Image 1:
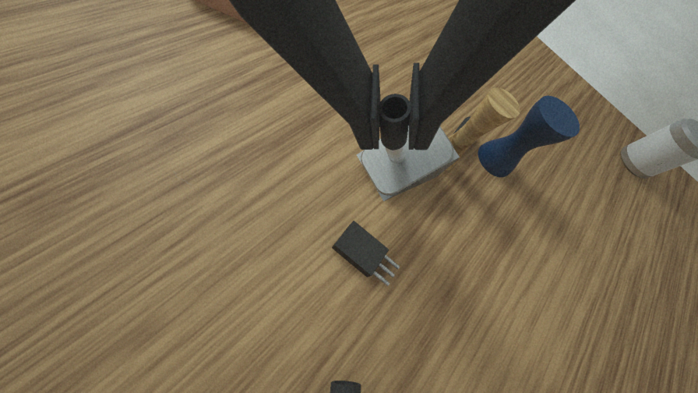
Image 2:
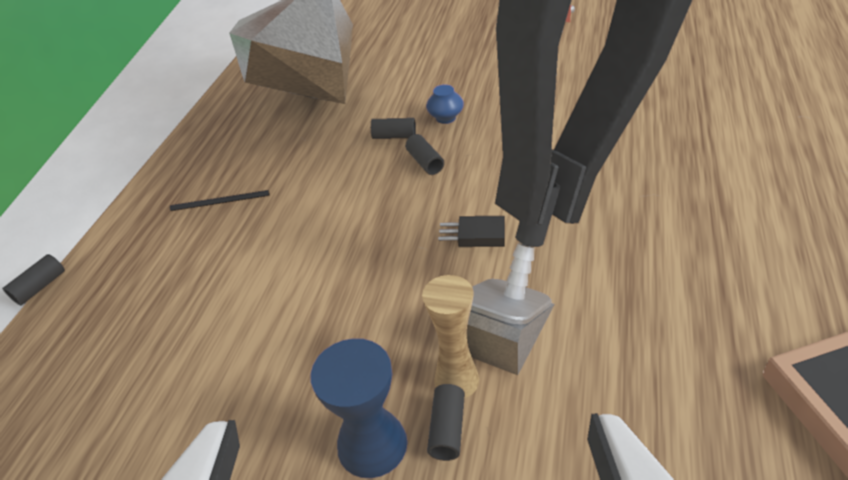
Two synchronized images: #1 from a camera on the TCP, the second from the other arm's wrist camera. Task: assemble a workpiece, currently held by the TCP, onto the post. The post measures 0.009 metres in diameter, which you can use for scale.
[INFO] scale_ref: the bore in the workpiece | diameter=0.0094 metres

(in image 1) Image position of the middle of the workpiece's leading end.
(393, 138)

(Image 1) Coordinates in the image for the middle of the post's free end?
(393, 143)

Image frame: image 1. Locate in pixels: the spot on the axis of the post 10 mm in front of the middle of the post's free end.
(391, 136)

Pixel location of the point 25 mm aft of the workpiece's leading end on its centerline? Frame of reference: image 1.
(394, 108)

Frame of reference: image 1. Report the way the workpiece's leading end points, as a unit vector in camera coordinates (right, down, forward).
[0.13, 0.26, 0.96]

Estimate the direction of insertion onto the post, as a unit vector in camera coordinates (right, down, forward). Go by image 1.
[0.23, 0.12, 0.97]

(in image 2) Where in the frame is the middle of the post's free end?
(526, 245)

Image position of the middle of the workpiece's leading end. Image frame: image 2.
(529, 240)

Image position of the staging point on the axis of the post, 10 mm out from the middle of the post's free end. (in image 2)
(531, 222)

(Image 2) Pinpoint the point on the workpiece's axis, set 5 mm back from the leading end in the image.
(532, 229)

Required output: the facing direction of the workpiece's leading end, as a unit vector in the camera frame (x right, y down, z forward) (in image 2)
[-0.19, 0.90, 0.39]

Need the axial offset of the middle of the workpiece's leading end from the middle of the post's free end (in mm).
2.4 mm

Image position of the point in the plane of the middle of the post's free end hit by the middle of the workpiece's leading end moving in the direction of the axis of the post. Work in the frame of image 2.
(527, 246)

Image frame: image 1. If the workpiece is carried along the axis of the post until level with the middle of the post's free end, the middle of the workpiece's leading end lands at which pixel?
(394, 139)

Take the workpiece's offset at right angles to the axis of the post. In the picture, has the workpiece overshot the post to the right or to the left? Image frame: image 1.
It has overshot to the right.

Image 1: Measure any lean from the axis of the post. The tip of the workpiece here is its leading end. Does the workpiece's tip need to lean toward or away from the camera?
It needs to lean away from the camera.

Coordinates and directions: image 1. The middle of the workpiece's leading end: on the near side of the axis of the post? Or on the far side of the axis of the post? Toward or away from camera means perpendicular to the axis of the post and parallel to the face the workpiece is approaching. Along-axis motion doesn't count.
far side

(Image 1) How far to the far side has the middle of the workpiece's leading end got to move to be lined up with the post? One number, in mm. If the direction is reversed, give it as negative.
-1.4

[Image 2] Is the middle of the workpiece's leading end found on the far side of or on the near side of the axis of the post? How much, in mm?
near side, 1.4 mm

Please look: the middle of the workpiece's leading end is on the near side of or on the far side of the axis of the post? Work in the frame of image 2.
near side
